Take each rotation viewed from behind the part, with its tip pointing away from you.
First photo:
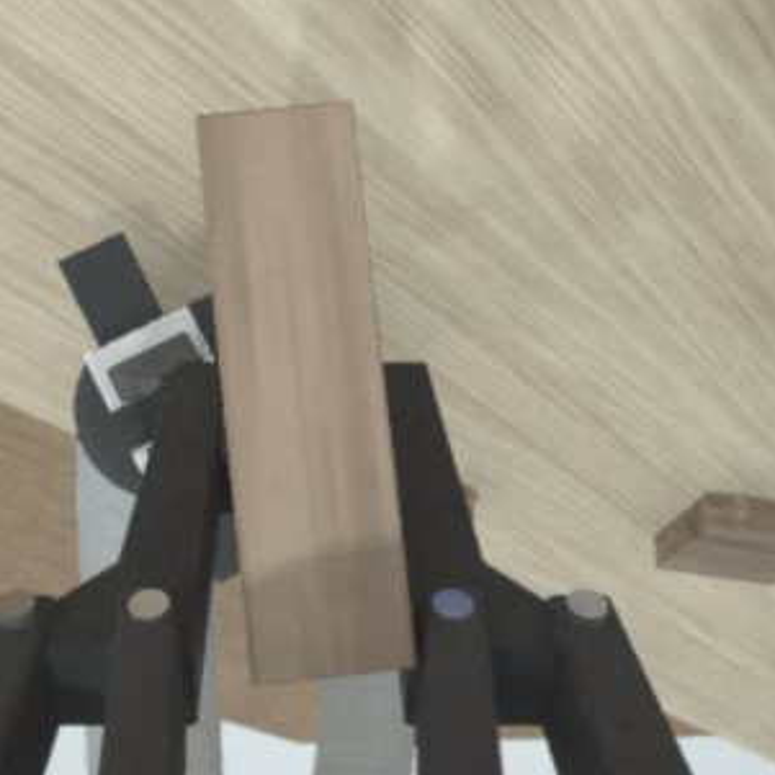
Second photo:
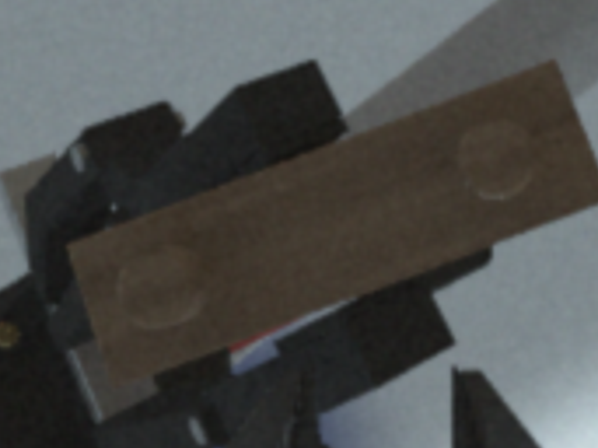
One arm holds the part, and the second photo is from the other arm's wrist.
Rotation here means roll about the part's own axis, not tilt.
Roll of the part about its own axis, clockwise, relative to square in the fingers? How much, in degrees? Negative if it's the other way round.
-6.1
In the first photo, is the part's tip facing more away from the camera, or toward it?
Away
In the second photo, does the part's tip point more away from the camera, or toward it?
Toward
